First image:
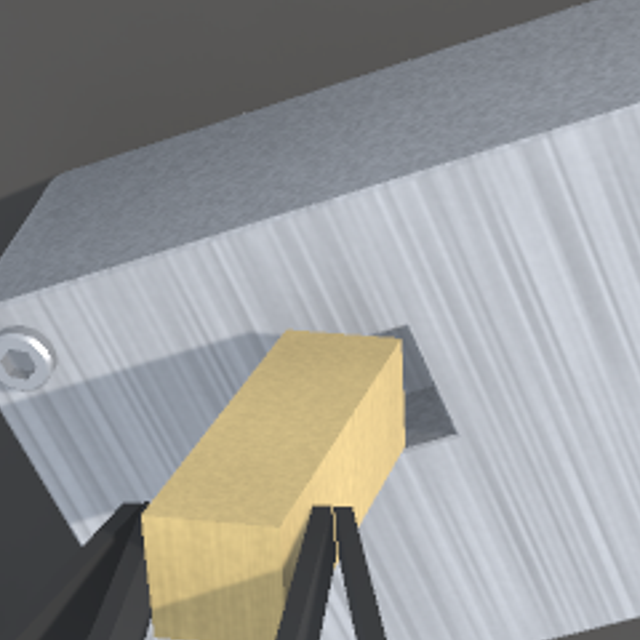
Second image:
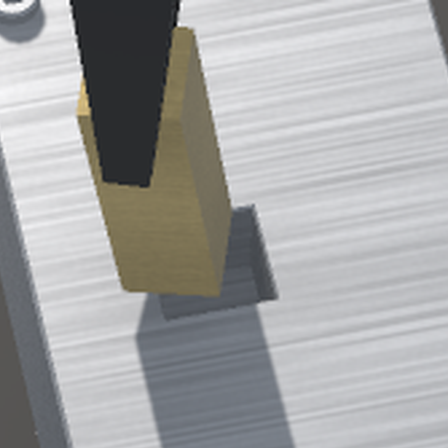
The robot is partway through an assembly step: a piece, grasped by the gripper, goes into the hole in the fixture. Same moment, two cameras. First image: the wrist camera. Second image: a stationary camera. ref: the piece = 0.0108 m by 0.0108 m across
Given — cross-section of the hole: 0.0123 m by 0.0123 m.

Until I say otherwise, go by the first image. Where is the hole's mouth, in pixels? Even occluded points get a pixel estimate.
[371, 399]

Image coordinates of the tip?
[346, 388]

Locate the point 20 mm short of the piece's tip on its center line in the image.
[282, 483]

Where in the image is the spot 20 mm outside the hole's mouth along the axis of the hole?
[336, 515]

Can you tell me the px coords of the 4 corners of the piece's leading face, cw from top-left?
[286, 329], [401, 338], [405, 445], [293, 436]

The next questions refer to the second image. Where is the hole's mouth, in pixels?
[209, 262]

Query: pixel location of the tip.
[177, 250]

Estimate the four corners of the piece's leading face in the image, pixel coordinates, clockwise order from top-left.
[135, 204], [232, 209], [219, 296], [122, 291]

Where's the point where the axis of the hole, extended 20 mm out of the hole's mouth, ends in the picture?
[211, 156]

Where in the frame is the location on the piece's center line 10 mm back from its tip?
[166, 205]

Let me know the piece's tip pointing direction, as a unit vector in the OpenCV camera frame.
[0.16, 0.35, 0.92]

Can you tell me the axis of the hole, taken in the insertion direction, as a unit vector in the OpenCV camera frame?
[0.04, 0.43, 0.90]

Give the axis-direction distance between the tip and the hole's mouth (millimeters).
3.8

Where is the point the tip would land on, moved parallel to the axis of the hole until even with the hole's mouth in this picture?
[177, 270]

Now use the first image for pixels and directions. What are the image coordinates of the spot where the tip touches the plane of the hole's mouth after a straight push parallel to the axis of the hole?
[353, 367]

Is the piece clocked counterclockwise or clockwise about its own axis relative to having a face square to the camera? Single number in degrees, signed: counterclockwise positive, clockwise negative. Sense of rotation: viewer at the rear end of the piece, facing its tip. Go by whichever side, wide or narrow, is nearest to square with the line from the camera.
32.8

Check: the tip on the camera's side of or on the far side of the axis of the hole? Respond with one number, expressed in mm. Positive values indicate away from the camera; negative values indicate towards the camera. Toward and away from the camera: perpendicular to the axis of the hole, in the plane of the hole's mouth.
-2.8

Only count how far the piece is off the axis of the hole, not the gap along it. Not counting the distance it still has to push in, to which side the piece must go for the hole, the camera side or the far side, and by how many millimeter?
To the far side, 2.8 mm.

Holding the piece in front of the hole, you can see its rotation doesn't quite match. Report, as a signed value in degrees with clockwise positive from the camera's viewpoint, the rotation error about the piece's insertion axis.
+19.8 degrees

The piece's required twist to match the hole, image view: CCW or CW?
CCW

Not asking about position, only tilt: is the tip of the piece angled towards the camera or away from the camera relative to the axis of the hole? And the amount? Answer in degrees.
3.9 deg away

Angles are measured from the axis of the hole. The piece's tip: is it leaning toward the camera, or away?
away

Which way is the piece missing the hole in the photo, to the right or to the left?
It's missing it to the left.

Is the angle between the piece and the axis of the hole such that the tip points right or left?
Right

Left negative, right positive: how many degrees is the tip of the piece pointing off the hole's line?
7.5°

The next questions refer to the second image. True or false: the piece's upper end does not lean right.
true

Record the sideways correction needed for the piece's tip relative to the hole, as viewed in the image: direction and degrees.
Left, 6.7°
